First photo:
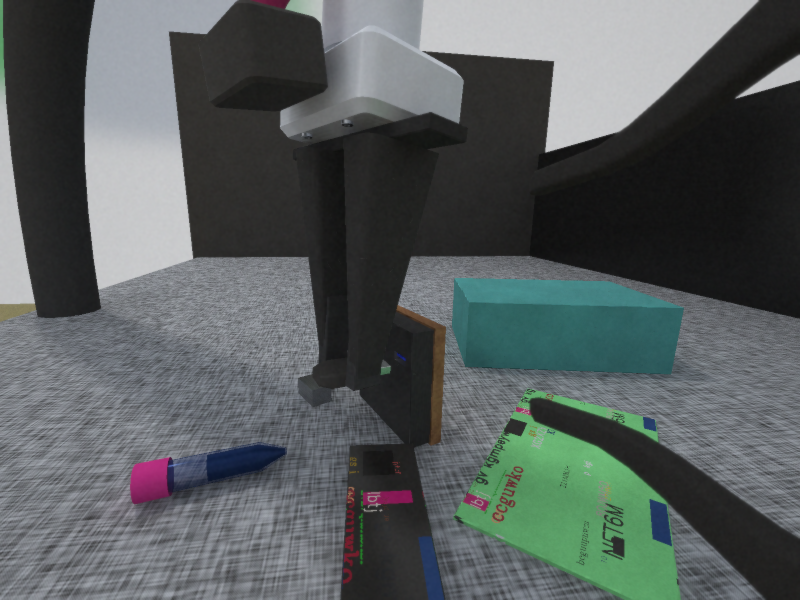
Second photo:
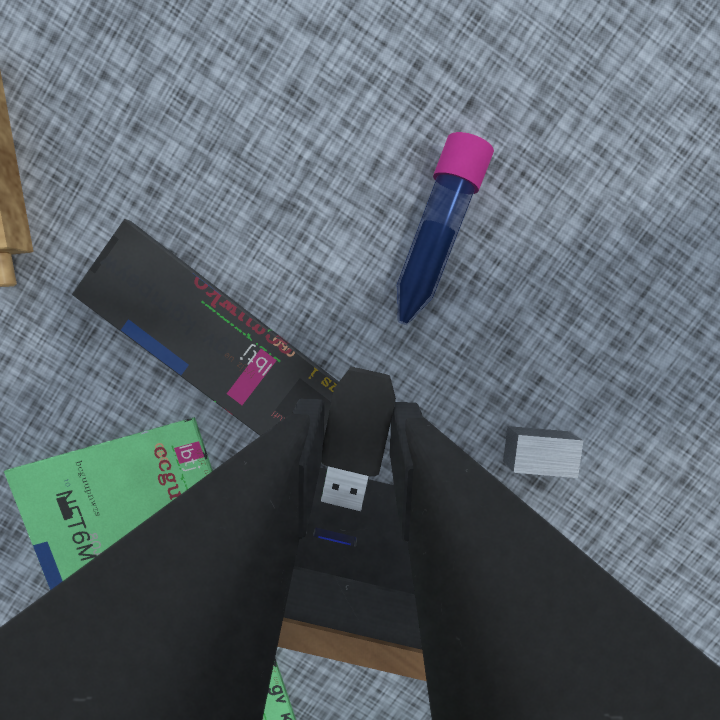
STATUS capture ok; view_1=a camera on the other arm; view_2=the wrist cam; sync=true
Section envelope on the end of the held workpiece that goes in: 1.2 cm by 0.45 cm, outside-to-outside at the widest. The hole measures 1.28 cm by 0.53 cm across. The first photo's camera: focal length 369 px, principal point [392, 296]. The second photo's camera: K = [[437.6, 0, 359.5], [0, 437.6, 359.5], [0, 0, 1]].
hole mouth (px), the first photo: [399, 358]
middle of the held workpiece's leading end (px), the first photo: [385, 364]
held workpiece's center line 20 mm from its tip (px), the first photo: [352, 370]
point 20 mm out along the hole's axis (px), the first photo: [367, 365]
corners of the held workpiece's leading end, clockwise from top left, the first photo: [380, 356], [391, 366], [390, 373], [379, 363]
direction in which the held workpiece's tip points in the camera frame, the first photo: [0.86, -0.05, 0.51]
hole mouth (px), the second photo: [335, 536]
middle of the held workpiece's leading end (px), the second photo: [341, 503]
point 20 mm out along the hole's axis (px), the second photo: [351, 472]
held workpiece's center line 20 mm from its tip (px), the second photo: [355, 439]
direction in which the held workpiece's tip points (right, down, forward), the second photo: [-0.20, 0.97, 0.17]
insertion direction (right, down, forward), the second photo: [-0.24, 0.96, 0.11]
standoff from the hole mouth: 9 mm
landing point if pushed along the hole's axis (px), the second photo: [334, 533]
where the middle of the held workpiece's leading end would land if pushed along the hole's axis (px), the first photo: [400, 361]
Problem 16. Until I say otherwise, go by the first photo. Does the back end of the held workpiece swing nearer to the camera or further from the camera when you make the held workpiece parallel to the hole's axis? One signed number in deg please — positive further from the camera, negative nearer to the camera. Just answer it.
+3
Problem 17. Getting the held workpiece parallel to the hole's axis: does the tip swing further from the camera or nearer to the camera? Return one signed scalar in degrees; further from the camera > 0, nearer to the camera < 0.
-3
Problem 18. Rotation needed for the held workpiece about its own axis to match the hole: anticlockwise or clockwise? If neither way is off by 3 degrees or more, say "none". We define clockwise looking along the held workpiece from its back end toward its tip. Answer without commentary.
anticlockwise
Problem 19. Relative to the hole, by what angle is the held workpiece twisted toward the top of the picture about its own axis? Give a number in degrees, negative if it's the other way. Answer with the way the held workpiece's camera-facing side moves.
-5
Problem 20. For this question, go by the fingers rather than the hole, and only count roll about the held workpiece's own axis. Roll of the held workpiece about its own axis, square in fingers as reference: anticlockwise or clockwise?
clockwise
